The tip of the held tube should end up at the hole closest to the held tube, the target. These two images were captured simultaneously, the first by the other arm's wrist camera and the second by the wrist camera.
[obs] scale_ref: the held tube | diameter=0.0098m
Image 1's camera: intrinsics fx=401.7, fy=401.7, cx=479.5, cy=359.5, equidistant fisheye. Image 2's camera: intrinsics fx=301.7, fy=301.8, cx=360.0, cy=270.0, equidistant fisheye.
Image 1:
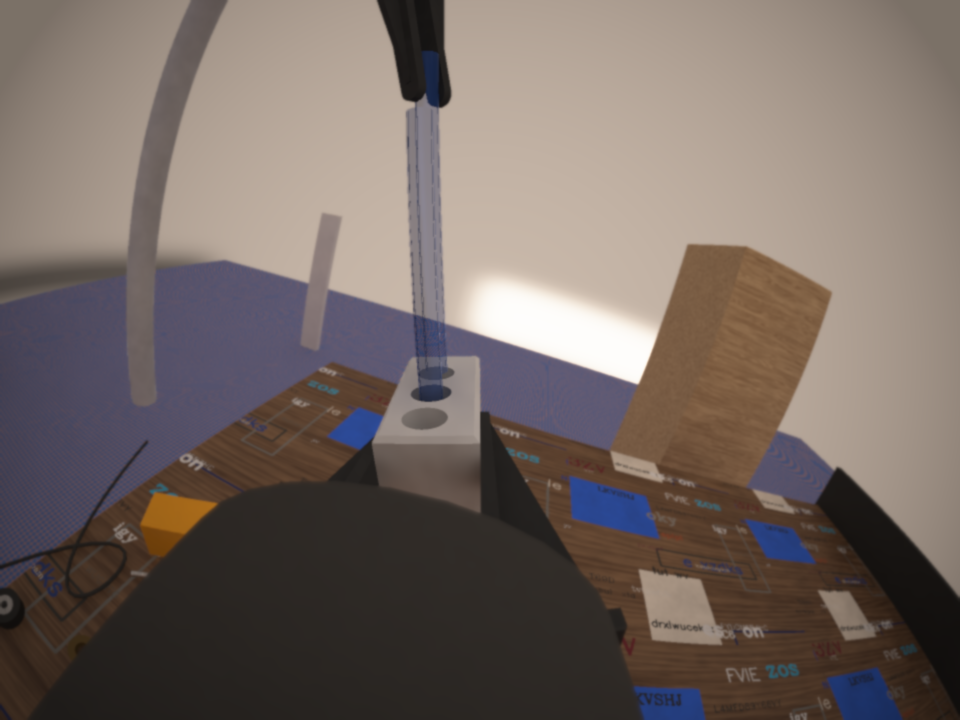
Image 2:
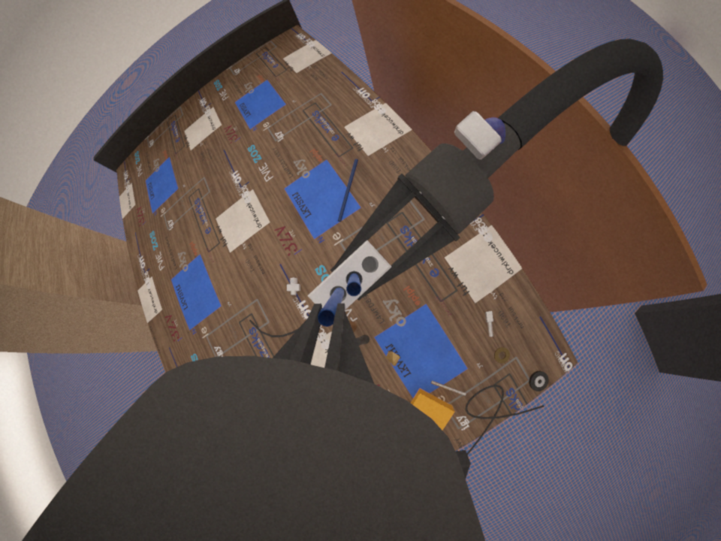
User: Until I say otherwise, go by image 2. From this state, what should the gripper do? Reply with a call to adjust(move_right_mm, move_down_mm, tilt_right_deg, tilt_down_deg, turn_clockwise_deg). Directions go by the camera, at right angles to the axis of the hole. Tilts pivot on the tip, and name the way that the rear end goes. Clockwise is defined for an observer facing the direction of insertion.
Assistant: adjust(-1.2, 2.0, 0, 0, 0)
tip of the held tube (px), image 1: (436, 370)
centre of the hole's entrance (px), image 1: (436, 373)
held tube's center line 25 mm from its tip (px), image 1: (433, 317)
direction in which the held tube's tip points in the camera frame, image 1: [0.02, 0.94, 0.34]
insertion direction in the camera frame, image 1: [0.02, 0.94, 0.34]
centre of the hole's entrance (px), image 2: (338, 294)
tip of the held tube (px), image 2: (339, 292)
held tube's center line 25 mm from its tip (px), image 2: (337, 295)
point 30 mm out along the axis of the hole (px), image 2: (336, 297)
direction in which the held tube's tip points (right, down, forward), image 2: [-0.02, -0.02, 1.00]
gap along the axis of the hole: 1.9 mm
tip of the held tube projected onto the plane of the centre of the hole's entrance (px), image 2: (339, 292)
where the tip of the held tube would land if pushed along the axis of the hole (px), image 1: (437, 374)
